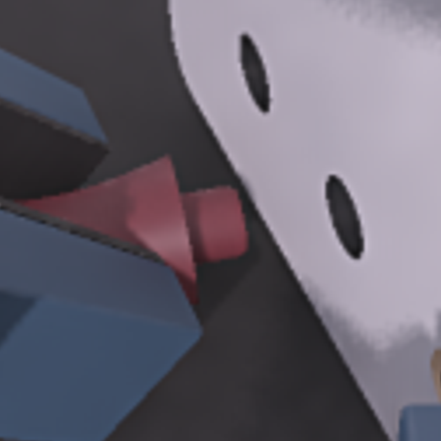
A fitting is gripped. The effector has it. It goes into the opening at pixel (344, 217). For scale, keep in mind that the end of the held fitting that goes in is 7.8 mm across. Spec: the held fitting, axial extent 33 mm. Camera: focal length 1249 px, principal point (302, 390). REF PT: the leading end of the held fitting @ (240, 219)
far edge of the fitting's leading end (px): (238, 221)
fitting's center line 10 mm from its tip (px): (151, 236)
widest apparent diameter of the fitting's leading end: 61 px
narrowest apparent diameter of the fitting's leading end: 6 px
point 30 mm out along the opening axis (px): (25, 322)
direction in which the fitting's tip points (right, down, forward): [0.97, -0.21, 0.11]
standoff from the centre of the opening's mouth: 2.8 mm
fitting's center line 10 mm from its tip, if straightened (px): (155, 247)
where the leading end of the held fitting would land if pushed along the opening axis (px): (264, 212)

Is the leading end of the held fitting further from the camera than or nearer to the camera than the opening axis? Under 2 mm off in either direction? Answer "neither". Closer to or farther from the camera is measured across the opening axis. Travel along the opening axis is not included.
further

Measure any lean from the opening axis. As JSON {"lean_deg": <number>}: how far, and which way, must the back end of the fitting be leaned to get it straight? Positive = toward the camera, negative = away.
{"lean_deg": 8}

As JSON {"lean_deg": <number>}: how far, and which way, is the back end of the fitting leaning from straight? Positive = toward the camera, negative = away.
{"lean_deg": -8}

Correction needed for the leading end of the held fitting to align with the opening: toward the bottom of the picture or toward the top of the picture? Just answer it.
down

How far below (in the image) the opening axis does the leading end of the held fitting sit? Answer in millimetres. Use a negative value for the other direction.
-3.0
